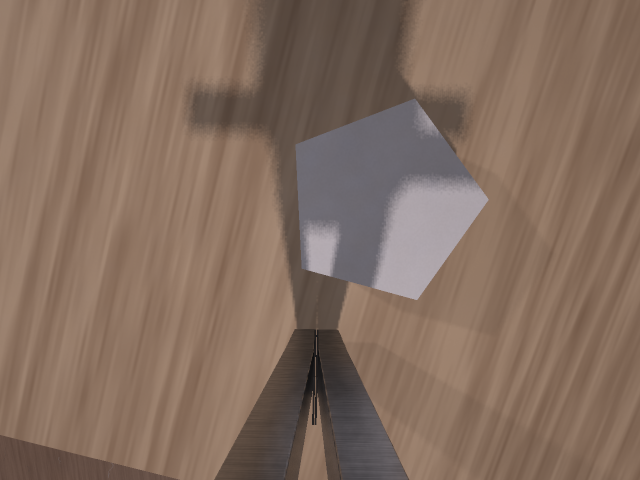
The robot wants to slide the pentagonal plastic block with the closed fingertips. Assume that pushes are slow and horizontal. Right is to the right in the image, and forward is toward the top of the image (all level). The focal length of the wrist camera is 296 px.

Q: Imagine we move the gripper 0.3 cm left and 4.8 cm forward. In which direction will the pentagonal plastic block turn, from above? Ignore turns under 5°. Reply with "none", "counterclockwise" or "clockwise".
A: clockwise

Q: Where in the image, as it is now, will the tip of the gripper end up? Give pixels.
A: [308, 239]

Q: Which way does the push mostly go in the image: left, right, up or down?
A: up
